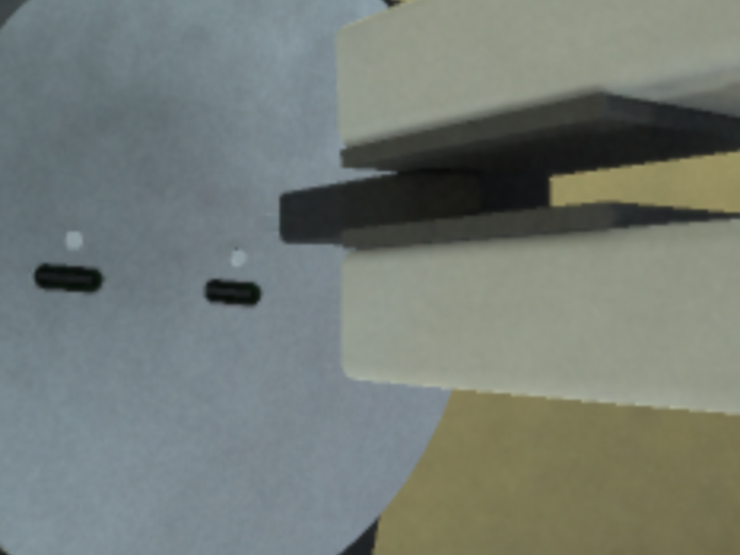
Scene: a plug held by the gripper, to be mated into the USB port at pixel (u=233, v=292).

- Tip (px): [292, 224]
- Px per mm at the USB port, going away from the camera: 6.7
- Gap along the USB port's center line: 8 mm
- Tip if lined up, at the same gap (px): [274, 300]
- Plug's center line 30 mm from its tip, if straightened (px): [493, 246]
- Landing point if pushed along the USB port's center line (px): [250, 220]
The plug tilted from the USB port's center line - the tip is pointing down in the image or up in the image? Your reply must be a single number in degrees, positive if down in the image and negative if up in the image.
6.3
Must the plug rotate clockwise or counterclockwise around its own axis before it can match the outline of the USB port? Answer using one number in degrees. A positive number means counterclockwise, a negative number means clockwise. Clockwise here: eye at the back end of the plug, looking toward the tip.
-4.1
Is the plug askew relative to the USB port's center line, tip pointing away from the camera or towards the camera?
Away
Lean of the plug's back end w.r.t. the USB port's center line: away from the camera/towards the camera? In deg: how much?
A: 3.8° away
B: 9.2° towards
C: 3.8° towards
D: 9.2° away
B
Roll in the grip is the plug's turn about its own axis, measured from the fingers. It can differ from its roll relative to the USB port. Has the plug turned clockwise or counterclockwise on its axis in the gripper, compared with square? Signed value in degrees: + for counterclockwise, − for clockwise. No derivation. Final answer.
0.0
